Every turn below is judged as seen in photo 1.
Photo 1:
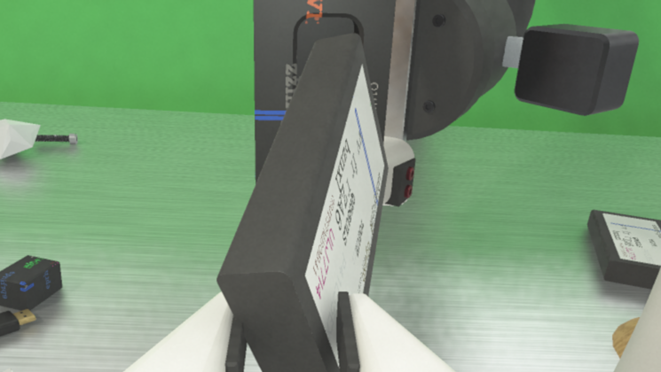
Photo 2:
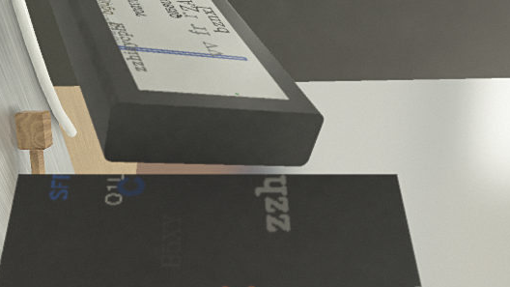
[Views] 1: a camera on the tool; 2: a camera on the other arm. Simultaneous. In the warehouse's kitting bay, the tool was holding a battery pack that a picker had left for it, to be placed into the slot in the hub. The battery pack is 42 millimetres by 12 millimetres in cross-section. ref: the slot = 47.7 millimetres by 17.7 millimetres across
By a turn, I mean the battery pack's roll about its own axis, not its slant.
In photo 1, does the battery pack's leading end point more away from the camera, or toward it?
Away
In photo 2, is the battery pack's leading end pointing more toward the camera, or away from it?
Toward
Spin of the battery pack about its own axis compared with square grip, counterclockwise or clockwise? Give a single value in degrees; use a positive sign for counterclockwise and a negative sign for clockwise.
17.0
